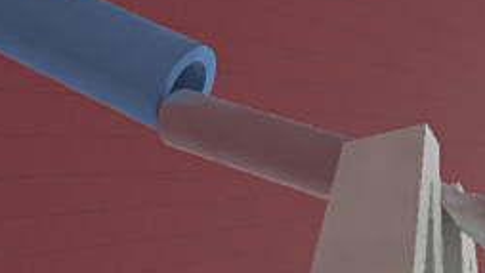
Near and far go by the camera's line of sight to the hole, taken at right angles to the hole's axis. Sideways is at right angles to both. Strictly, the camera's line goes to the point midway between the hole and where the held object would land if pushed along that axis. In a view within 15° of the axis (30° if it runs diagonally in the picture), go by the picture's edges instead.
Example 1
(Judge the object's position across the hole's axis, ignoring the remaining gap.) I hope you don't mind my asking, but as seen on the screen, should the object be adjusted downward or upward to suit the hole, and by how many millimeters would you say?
Upward, 3.7 mm
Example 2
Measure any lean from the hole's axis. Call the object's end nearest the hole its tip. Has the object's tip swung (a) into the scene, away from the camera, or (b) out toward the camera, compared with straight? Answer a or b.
a
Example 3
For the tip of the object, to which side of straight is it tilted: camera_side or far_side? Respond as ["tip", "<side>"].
["tip", "far_side"]
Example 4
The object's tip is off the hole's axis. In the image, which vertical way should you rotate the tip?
Up
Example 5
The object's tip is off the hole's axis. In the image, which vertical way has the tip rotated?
Down
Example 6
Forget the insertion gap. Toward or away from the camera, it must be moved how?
Away from the camera
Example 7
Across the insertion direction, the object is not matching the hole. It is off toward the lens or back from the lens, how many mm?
Toward the lens, 1.7 mm.
